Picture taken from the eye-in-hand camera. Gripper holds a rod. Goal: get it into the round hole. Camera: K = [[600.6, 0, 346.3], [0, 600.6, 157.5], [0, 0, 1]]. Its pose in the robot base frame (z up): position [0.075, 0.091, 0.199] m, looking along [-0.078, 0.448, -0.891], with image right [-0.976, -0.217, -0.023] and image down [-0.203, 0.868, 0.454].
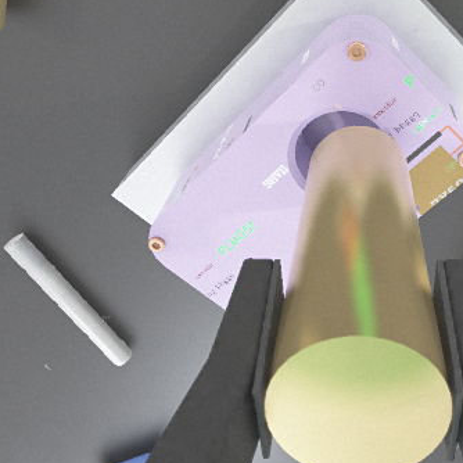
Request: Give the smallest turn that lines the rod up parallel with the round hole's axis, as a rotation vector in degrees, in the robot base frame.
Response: [-4, -1, 0]
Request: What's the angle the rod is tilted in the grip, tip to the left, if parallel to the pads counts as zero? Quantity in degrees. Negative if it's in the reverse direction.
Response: 0
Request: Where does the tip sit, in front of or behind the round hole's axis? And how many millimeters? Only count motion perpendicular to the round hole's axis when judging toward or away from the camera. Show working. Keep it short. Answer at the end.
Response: Tip at x=358, y=172, round hole at x=342, y=158
Gap along the axis ≈ 9.3 mm
Pushed straight in, it lands at x=358, y=156
Its miss has a component of 2.2 px toward the viewer
Scale that way ≈ 3.16 px/mm
Offset = 2.2 / 3.16 = 0.7 mm
Answer: 0.7 mm in front
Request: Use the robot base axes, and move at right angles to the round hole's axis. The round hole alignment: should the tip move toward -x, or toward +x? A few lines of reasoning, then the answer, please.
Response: Move to the right ≈ -4.7 mm, along [-0.98, -0.19, 0.00]
Move away from the viewer ≈ 0.7 mm, along [-0.19, 0.98, 0.00]
x: -4.7 × -0.98 + 0.7 × -0.19 = 4.5 mm
Answer: +x
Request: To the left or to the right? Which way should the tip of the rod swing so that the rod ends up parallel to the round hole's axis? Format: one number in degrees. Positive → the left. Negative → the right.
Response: 0
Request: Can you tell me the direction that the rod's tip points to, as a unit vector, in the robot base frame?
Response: [-0.01, 0.07, -1.00]
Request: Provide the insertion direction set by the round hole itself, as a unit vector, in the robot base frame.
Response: [0.00, 0.00, -1.00]
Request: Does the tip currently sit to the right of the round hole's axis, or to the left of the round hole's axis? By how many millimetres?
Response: 4.7 mm right
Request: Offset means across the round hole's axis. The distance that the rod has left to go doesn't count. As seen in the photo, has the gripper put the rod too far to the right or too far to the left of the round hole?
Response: It has put it too far to the right.
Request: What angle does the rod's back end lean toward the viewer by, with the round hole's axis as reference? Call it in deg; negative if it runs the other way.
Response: 4
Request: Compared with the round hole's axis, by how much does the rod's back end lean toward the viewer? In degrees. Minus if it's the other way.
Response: 4
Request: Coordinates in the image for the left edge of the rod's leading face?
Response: x=309, y=170
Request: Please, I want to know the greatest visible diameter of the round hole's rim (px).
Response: 96
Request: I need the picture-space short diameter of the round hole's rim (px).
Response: 85
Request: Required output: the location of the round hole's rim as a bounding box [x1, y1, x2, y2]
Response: [294, 114, 389, 199]
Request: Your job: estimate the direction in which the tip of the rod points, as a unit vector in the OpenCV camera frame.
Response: [0.02, -0.39, 0.92]
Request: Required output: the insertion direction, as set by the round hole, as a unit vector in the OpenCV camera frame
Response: [0.02, -0.45, 0.89]
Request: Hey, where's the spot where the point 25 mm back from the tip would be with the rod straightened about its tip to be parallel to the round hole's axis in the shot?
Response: x=357, y=223
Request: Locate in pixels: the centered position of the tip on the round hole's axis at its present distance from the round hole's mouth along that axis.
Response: x=340, y=173
